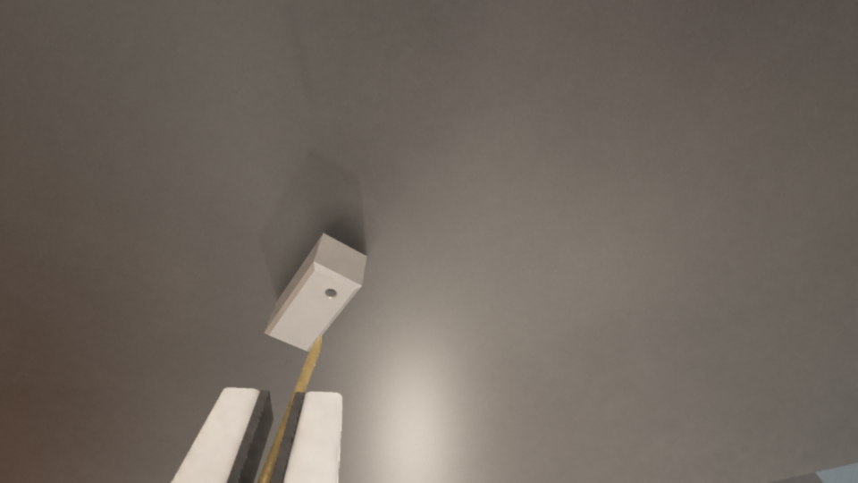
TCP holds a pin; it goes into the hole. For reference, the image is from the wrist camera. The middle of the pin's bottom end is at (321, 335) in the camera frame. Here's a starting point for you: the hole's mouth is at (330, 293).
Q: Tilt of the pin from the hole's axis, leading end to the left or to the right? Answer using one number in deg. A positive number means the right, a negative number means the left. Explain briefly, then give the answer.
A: Leading end at (321, 335)
30 mm back along its center line: (285, 426)
If it were straight, that would be at (298, 423)
The difference has a component of 11.9 px to the left
At about 4.02 px/mm, that's 11.9 / 4.02 = 3.0 mm
Its tail end leans asin(3.0 / 30) = 6° that way, so its leading end points to the right
=> 6
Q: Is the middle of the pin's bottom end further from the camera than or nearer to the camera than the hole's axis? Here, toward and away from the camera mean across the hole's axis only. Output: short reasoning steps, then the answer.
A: Leading end at (321, 335), hole at (330, 293)
Gap along the axis ≈ 14.2 mm
Pushed straight in, it lands at (328, 304)
Its miss has a component of 11.2 px further from the camera
Scale that way ≈ 2.19 px/mm
Offset = 11.2 / 2.19 = 5.1 mm
=> Further
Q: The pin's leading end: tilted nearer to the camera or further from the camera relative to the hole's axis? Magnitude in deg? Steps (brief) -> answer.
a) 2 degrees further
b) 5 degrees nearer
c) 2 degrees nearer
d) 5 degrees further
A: If it were straight, the pin would be seen about 48° from end-on
It's seen about 53° from end-on
Its tail end leans 53 - 48 = 5° further from the camera, so its leading end points nearer to the camera
=> b
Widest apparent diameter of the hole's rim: 11 px
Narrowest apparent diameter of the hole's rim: 8 px
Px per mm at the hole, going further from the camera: 2.2
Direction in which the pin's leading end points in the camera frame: [0.09, -0.59, 0.80]
